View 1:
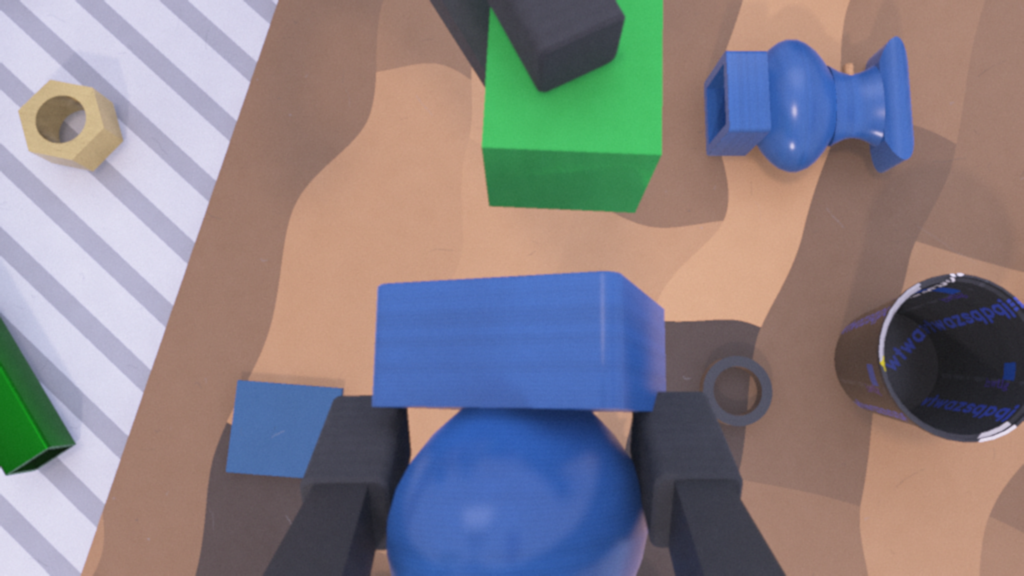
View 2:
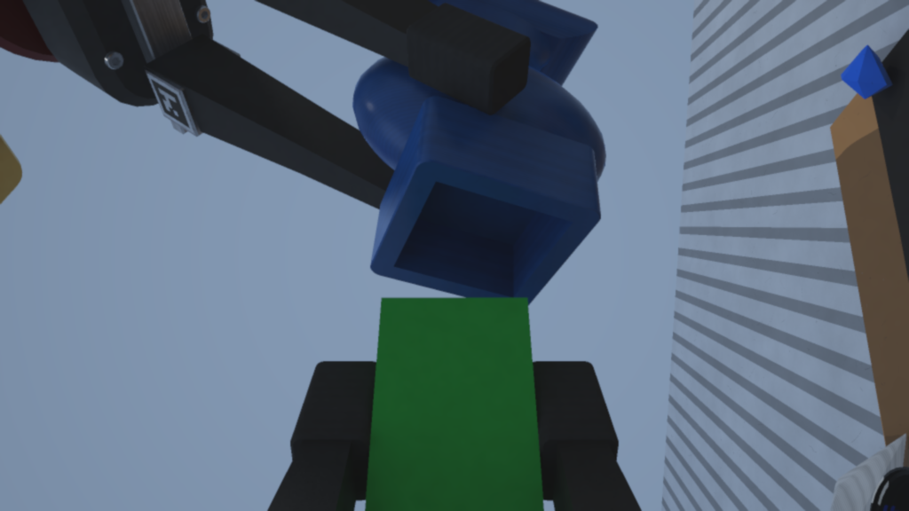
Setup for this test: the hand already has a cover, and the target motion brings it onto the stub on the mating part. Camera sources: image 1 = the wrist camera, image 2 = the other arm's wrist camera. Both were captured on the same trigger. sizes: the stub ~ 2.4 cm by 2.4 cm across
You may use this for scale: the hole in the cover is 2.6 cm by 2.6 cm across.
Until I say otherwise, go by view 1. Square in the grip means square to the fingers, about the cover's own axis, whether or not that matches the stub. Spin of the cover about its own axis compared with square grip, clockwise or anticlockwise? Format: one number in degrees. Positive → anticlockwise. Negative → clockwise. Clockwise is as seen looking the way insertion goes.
20
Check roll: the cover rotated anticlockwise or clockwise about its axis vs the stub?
Anticlockwise
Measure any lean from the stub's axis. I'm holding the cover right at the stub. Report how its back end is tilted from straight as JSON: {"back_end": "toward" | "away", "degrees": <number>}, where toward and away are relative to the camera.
{"back_end": "away", "degrees": 3}
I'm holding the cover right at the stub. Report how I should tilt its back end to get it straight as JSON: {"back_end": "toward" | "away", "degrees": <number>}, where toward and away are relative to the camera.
{"back_end": "toward", "degrees": 3}
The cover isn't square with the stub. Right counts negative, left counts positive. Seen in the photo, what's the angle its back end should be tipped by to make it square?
2°
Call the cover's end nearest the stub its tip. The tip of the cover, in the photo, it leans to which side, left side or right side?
left
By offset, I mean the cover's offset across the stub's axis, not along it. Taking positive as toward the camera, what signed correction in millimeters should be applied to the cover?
+4.4 mm
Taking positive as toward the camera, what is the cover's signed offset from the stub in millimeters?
-4.4 mm
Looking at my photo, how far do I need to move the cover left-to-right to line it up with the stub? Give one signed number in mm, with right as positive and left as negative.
+4.5 mm
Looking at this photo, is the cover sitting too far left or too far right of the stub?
It's sitting too far left.
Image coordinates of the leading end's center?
(531, 297)
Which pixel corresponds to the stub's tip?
(566, 183)
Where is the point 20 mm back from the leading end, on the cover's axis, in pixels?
(529, 433)
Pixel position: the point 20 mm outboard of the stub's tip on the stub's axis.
(561, 315)
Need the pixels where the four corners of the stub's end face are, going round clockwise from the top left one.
(481, 147), (661, 154), (635, 213), (488, 206)
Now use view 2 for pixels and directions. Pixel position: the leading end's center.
(478, 245)
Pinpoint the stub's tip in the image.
(454, 334)
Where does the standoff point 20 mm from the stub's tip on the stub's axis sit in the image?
(454, 245)
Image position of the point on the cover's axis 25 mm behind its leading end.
(482, 154)
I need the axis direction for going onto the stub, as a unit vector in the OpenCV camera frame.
[0.00, 0.81, -0.59]
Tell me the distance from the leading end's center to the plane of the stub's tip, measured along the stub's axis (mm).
16.6
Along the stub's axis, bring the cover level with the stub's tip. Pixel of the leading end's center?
(480, 321)
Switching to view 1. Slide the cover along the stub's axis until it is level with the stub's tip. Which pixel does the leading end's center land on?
(536, 192)
